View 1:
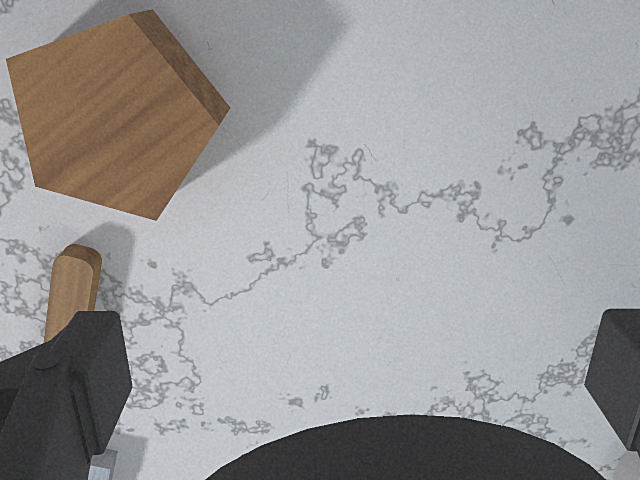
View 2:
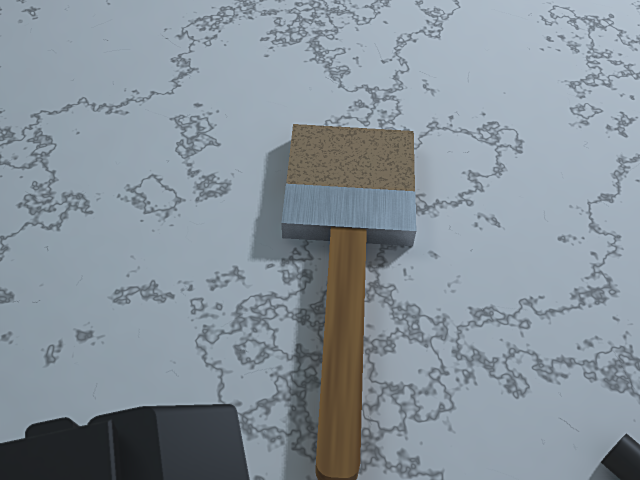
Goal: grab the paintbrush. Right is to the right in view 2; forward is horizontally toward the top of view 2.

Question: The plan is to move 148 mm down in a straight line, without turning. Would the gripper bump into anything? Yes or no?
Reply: Yes
